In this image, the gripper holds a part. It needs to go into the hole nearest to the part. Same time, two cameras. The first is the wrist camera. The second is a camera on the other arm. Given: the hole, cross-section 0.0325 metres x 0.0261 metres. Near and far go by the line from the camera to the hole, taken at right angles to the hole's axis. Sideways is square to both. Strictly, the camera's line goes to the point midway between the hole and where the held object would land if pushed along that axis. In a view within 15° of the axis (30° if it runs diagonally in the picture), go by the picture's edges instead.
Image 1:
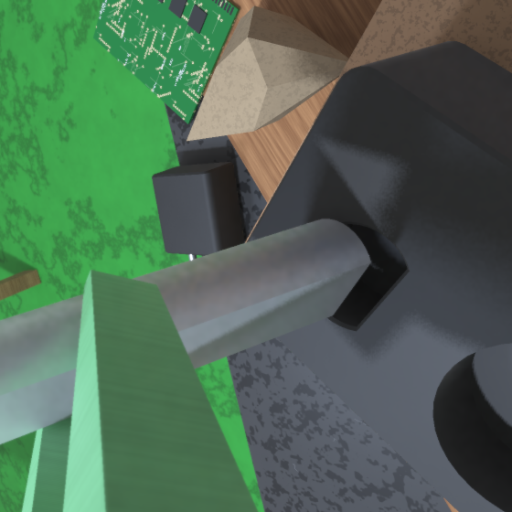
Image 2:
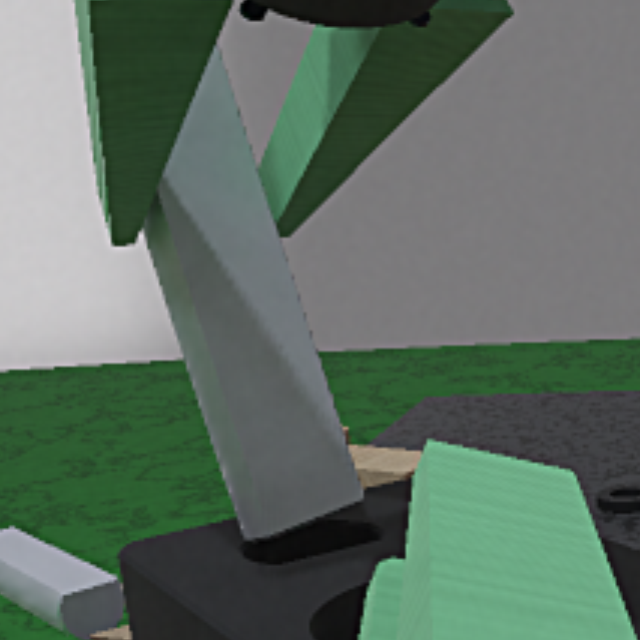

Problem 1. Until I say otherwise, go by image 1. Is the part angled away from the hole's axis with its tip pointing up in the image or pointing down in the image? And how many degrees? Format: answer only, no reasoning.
Down, 9°
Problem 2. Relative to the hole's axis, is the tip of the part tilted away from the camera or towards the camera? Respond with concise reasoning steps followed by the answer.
Tip at (335, 268)
50 mm back along its center line: (193, 318)
If it were straight, that would be at (226, 332)
The difference has a component of 25.2 px away from the camera
At about 2.6 px/mm, that's 25.2 / 2.6 = 9.7 mm
Its tail end leans asin(9.7 / 50) = 11° that way, so its tip points towards the camera
Answer: Towards
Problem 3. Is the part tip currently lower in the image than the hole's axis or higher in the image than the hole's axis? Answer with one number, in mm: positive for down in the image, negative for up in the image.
-5.3
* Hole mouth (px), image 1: (352, 278)
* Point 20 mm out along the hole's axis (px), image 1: (314, 302)
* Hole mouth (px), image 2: (312, 541)
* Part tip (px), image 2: (306, 521)
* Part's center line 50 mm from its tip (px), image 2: (238, 318)
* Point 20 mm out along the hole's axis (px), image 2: (302, 458)
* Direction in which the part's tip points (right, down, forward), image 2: [0.30, 0.94, 0.15]
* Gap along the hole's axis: 3.6 mm
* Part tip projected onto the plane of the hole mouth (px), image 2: (307, 536)
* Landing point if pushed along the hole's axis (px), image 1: (341, 264)
